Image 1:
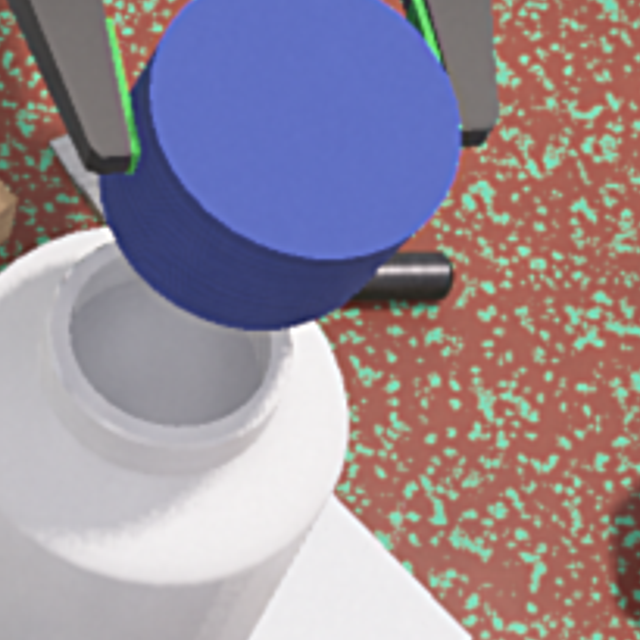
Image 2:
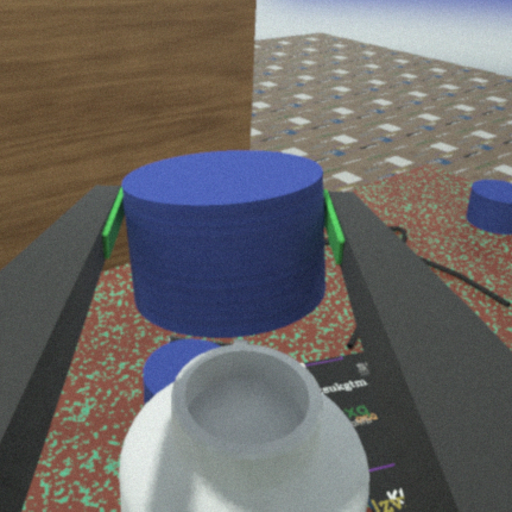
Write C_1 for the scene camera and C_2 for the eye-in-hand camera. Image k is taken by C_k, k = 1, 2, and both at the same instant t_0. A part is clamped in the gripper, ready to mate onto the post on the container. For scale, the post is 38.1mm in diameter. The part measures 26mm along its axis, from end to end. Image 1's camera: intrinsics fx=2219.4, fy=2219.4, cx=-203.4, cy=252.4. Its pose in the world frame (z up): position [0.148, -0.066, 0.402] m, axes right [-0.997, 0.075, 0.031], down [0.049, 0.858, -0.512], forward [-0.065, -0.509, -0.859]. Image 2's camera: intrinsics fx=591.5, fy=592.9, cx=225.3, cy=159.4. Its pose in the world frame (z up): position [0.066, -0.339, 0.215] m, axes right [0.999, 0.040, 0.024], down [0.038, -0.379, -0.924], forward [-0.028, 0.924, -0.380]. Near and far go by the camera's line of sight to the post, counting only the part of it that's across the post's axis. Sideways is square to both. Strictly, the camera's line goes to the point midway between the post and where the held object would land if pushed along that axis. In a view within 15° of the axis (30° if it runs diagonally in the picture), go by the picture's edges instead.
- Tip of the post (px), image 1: [170, 335]
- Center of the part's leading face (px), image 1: [242, 193]
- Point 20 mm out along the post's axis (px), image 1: [194, 269]
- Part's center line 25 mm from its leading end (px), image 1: [302, 115]
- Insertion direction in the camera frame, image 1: [-0.03, 0.51, 0.86]
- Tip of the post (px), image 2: [246, 393]
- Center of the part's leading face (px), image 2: [229, 288]
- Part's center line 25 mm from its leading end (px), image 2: [222, 180]
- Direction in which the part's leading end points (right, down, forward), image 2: [0.06, 0.97, 0.24]
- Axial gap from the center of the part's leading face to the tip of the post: 33.8 mm
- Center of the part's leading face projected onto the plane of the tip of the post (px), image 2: [226, 405]
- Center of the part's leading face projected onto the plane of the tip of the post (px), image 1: [198, 309]
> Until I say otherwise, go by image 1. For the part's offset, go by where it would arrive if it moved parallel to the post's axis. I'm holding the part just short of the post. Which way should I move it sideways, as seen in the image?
Left.
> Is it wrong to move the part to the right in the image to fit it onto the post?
Yes
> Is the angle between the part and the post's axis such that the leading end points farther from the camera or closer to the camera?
Farther
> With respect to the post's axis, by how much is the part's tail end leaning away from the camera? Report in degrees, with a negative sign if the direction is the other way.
-5
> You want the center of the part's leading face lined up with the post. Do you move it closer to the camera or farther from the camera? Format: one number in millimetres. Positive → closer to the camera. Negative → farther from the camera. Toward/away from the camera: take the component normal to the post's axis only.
+6.1
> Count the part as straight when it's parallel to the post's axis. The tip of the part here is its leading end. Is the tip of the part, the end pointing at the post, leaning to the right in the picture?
No
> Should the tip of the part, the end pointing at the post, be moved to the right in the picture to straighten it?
Yes
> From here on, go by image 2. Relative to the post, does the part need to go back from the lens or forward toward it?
Back from the lens, 4.3 mm.
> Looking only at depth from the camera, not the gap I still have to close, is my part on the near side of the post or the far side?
It's on the near side.
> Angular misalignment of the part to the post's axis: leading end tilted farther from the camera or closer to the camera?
Closer
